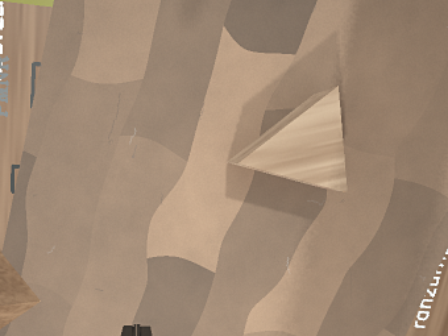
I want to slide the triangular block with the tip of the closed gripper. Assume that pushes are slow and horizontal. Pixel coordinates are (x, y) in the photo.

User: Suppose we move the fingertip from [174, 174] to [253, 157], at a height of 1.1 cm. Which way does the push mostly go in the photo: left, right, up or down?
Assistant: right

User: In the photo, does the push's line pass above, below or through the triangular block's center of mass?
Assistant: Through it

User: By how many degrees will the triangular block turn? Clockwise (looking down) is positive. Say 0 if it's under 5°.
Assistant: 0
